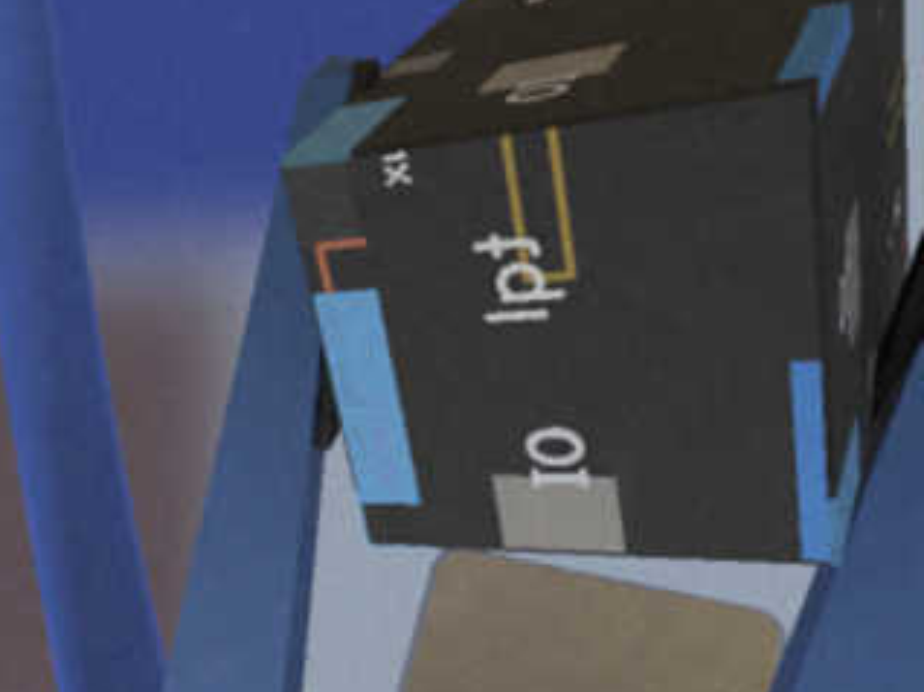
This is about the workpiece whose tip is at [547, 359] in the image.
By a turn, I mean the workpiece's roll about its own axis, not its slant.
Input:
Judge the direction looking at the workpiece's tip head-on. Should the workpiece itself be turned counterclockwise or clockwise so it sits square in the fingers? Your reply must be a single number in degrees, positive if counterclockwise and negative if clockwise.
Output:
-17
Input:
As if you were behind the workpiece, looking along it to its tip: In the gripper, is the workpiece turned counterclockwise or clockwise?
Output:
Clockwise
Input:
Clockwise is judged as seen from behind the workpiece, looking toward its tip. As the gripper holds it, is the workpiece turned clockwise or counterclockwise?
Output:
Clockwise
